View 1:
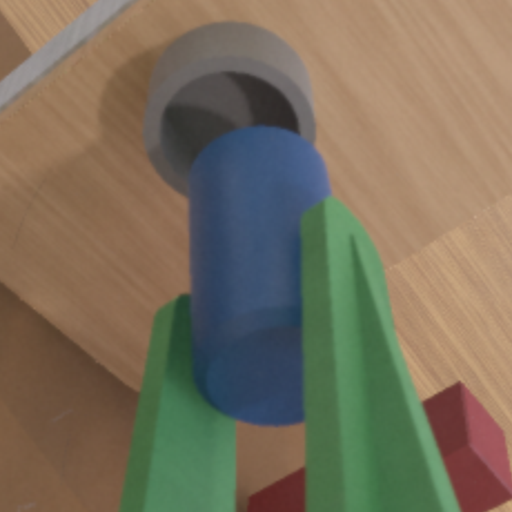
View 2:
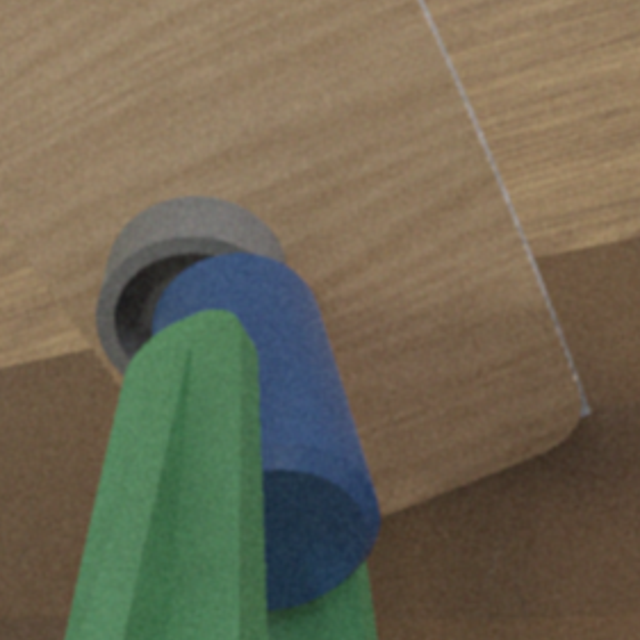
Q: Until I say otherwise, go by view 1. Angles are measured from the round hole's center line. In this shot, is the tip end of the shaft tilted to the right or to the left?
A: It's tilted to the left.

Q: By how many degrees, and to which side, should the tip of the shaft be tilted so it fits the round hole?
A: 3.4° to the right

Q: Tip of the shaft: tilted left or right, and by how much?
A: Left by 3.4°

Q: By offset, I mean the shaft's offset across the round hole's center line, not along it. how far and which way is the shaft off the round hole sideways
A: 5.1 mm right

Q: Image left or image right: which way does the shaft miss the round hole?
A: Image right

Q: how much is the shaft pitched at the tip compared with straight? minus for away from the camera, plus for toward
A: +4.0°

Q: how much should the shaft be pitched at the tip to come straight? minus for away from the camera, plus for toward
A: -4.0°

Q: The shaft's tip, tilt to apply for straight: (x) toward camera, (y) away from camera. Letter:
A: y

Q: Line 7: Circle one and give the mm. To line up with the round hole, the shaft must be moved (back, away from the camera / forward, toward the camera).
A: Forward, toward the camera, 5.8 mm

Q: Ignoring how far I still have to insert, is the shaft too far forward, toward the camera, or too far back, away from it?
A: It's too far back.

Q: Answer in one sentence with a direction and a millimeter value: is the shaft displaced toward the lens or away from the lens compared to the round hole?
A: It is displaced 5.8 mm away from the lens.
